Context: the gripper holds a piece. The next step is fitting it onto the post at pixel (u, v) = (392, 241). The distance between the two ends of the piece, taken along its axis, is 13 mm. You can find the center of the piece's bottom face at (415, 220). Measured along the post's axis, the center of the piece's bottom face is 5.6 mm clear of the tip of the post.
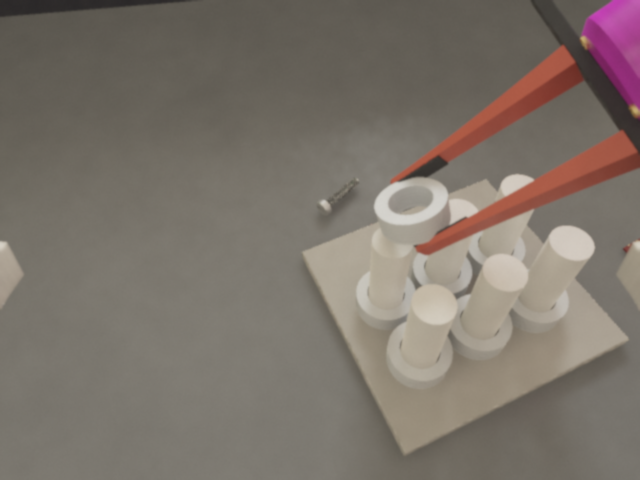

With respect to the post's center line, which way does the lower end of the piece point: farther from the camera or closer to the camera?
closer
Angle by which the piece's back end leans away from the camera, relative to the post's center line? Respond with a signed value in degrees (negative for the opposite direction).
10
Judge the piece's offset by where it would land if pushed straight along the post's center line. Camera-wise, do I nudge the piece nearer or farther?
nearer
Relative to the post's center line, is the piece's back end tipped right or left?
left
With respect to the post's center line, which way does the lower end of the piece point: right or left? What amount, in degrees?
right, 17°
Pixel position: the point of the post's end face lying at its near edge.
(389, 258)
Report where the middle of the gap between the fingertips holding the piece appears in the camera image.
(407, 218)
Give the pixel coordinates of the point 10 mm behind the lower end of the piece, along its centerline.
(411, 204)
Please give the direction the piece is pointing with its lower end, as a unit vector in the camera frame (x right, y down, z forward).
[0.30, 0.72, 0.63]
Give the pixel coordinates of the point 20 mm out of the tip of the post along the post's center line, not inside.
(396, 215)
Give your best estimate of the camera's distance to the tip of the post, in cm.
22.8 cm
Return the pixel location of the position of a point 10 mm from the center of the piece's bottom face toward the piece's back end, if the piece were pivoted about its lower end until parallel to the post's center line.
(417, 207)
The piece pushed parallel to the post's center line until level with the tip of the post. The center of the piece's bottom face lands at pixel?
(413, 227)
